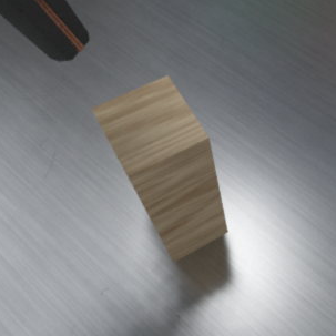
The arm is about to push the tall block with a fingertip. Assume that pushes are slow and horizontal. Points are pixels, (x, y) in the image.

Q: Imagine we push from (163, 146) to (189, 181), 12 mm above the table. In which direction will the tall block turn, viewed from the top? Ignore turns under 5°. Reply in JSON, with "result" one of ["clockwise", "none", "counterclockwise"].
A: {"result": "clockwise"}
